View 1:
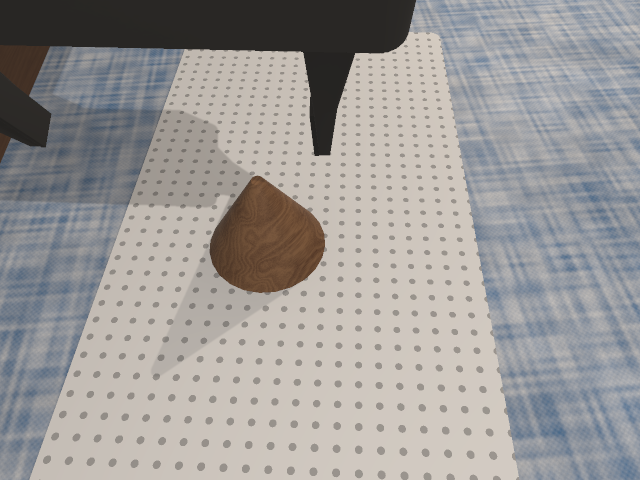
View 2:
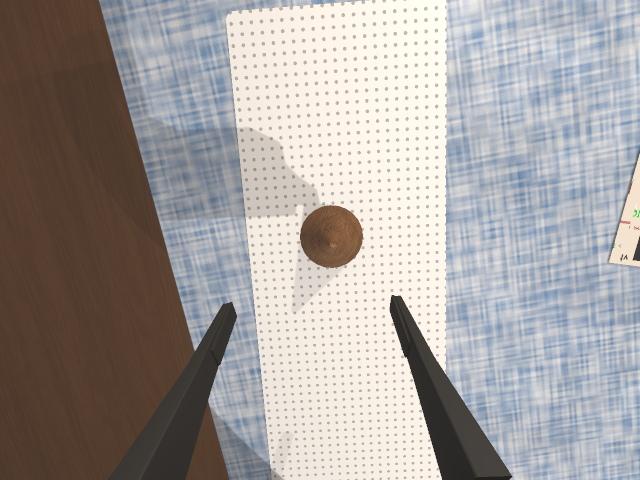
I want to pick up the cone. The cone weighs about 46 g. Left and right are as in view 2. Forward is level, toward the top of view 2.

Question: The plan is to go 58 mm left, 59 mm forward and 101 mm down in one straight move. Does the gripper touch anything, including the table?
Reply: Yes.
